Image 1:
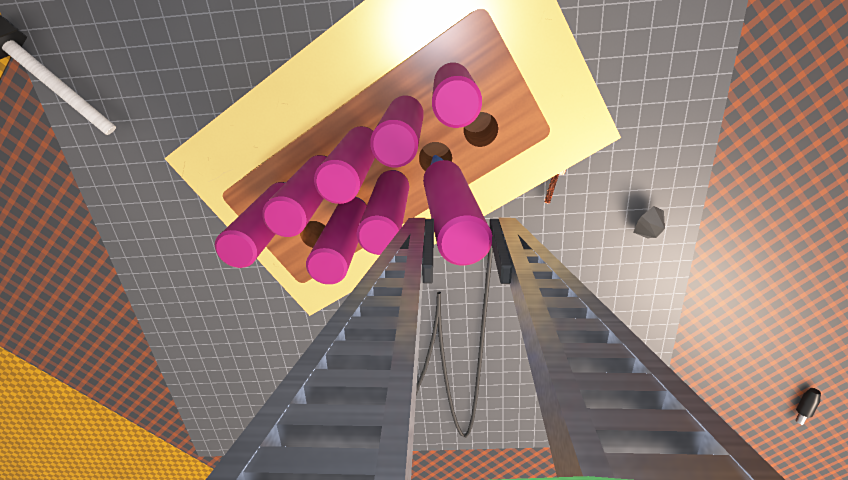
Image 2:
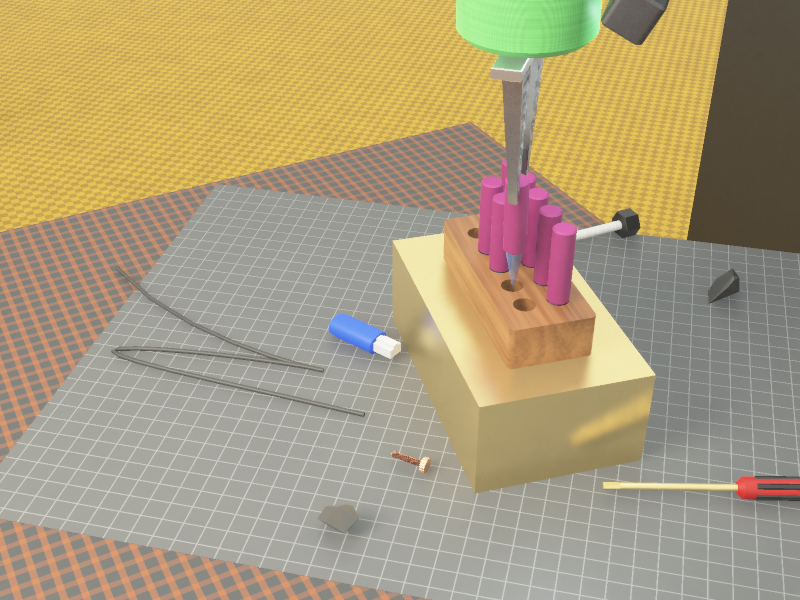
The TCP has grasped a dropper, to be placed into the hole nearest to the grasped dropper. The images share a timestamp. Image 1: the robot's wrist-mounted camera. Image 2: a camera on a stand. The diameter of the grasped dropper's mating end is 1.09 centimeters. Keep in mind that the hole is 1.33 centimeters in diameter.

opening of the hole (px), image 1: (435, 158)
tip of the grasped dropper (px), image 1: (435, 157)
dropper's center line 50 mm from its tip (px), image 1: (452, 204)
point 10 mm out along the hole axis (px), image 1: (435, 165)
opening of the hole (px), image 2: (511, 285)
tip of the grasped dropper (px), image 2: (513, 283)
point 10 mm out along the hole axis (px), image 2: (512, 271)
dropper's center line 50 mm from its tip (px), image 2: (516, 215)
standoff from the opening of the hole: 1.3 mm
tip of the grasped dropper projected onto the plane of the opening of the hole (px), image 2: (513, 285)
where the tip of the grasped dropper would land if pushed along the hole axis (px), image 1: (435, 156)
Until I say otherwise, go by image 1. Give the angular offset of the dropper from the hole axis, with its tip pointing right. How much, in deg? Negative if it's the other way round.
-6
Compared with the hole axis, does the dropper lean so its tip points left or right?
left
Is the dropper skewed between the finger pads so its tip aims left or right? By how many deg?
left, 6 degrees
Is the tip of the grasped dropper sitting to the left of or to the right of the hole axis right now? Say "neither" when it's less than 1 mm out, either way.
neither
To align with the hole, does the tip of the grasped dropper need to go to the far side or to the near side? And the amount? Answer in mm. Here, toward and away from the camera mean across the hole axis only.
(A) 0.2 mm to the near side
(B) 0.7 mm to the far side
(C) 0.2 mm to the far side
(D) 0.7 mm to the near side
B
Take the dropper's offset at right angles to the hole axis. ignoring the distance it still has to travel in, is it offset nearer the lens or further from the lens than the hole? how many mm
nearer the lens, 0.7 mm
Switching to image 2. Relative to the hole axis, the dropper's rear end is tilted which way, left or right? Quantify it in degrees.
left, 1 degree
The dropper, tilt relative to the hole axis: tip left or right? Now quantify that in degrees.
right, 1 degree
